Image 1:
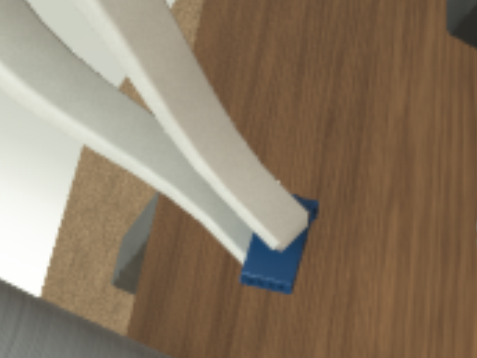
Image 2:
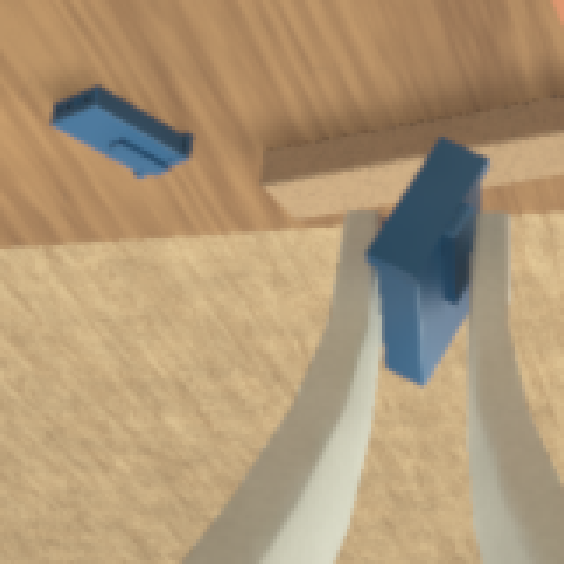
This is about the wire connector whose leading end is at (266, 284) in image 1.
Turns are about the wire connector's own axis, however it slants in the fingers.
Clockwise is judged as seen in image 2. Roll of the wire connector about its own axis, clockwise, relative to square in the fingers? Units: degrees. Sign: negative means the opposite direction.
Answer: 27
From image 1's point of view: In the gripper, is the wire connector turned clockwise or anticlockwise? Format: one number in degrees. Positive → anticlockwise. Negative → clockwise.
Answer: 27
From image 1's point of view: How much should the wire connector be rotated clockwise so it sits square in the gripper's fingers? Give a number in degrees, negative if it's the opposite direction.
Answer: 27
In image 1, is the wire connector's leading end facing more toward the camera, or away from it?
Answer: toward
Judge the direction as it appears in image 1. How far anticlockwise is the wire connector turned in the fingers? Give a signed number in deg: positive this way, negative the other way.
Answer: 27
